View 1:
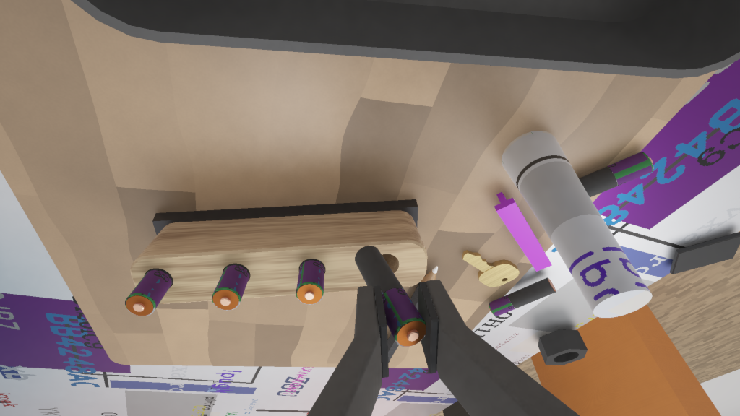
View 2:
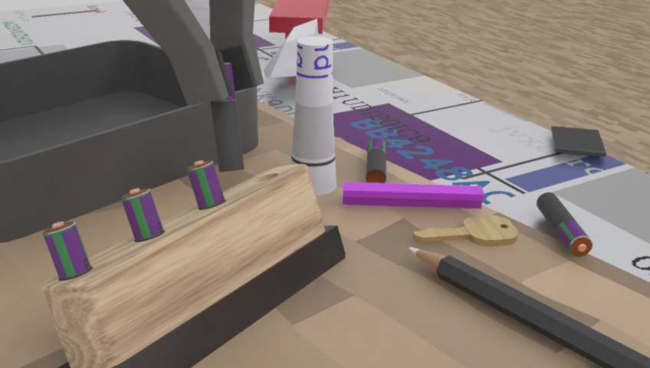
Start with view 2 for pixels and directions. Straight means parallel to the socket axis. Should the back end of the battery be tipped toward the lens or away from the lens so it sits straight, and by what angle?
Toward the lens, 9°
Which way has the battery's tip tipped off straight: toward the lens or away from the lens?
Toward the lens, by 9°.
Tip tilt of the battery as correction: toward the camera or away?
As correction, the tip should be tilted 9° away from the camera.
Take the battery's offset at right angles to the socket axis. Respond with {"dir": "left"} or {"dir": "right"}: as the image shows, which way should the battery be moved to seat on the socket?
{"dir": "right"}
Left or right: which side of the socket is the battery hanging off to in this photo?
left
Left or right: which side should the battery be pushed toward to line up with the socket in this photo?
right
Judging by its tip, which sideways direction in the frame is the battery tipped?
Left
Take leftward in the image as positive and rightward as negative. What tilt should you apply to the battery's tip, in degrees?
-10°
